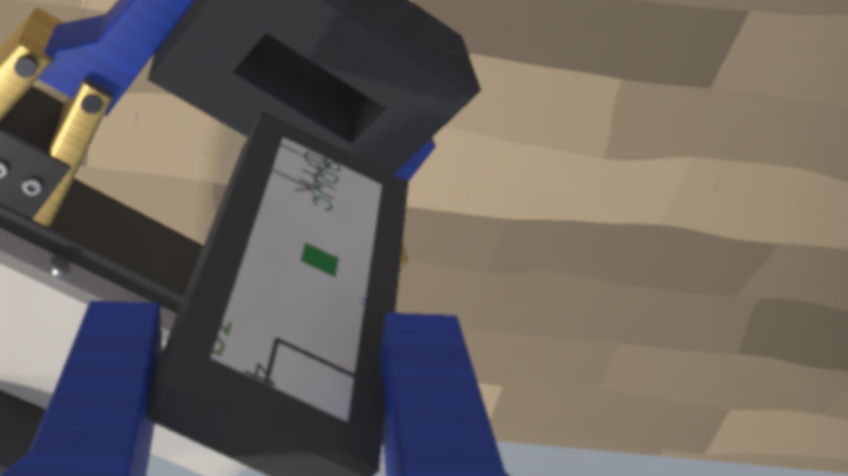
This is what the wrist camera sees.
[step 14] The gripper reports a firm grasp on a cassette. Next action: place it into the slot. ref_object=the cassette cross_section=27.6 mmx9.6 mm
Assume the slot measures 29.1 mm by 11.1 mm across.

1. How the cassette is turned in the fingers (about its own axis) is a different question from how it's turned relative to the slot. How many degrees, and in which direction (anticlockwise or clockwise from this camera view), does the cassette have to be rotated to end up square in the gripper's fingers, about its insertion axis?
22°, anticlockwise
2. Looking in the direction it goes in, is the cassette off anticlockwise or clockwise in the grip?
clockwise
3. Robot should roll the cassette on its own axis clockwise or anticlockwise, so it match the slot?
clockwise
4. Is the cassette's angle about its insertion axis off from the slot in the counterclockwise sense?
Yes.
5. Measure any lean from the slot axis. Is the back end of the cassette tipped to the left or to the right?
left
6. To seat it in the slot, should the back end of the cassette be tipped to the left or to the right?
right
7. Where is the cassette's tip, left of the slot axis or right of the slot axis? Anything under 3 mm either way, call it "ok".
ok
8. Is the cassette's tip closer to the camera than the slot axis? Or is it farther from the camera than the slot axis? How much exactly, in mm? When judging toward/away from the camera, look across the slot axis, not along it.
1 mm farther
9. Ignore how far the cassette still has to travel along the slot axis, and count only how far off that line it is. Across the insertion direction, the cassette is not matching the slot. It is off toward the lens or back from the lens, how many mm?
Back from the lens, 1 mm.
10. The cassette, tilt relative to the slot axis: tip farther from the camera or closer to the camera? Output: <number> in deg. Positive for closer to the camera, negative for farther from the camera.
-1
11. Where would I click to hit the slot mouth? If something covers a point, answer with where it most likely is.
(310, 90)
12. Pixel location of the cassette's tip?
(324, 161)
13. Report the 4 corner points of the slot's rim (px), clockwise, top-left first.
(266, 32), (386, 108), (351, 144), (231, 72)
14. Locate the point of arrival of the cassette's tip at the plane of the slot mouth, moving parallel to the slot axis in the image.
(320, 93)
